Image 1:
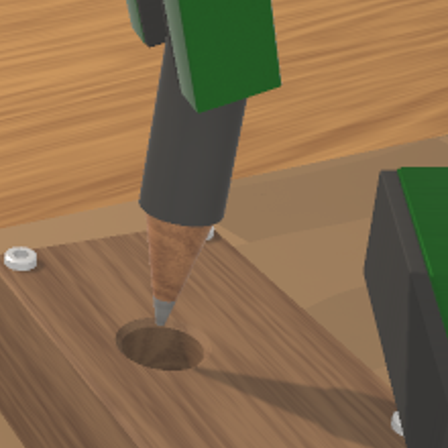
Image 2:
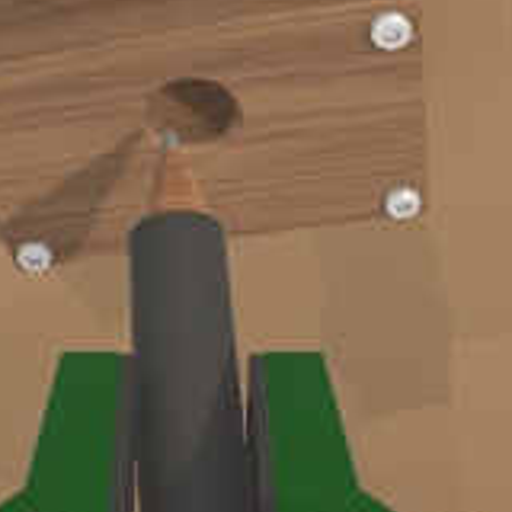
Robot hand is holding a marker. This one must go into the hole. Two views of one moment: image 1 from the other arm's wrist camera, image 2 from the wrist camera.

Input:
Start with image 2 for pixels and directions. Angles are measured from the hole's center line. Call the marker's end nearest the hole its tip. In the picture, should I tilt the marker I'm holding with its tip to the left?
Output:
No
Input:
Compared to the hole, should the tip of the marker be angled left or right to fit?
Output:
Right.
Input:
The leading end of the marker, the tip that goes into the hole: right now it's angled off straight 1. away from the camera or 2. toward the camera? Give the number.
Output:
2
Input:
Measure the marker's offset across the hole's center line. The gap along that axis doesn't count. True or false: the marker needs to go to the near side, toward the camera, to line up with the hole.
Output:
False
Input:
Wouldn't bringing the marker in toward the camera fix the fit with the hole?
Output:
No
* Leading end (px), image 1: (160, 324)
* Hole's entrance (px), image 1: (163, 343)
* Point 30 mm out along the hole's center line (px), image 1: (181, 205)
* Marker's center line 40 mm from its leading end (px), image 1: (196, 126)
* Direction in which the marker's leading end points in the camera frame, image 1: [-0.14, 0.90, 0.41]
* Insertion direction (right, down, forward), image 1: [-0.08, 0.89, 0.46]
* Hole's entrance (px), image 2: (191, 117)
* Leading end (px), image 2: (169, 133)
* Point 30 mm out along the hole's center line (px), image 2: (195, 240)
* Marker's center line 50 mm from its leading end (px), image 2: (186, 378)
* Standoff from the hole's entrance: 7.1 mm
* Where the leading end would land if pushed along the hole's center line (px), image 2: (168, 106)
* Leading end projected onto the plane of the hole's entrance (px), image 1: (155, 355)
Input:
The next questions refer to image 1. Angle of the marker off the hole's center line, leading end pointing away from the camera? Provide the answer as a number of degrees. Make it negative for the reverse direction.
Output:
-3
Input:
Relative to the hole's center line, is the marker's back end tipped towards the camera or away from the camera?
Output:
Away
